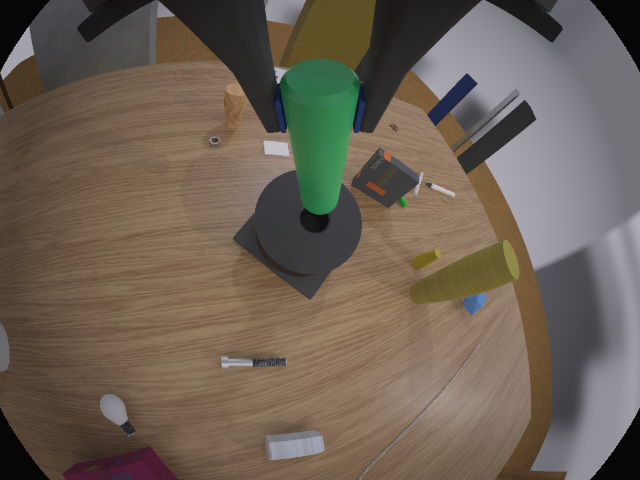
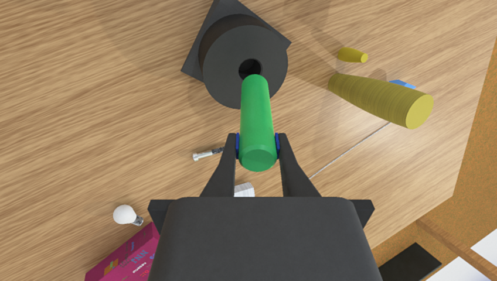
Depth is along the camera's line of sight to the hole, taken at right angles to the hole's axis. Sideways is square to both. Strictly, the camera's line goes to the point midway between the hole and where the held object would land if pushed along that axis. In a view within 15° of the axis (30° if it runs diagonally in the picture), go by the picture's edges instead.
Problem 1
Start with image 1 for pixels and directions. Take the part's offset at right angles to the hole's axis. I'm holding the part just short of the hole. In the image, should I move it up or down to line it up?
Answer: down

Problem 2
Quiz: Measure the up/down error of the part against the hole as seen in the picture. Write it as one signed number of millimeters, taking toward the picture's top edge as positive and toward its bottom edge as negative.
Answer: +2 mm

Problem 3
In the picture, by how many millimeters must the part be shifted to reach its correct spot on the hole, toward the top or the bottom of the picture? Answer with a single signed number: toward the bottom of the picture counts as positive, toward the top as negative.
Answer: +2 mm

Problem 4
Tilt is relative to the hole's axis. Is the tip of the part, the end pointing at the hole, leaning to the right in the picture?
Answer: Yes

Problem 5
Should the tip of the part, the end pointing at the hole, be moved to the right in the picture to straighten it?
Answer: No

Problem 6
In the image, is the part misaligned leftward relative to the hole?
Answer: Yes

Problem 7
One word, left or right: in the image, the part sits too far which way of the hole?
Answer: left
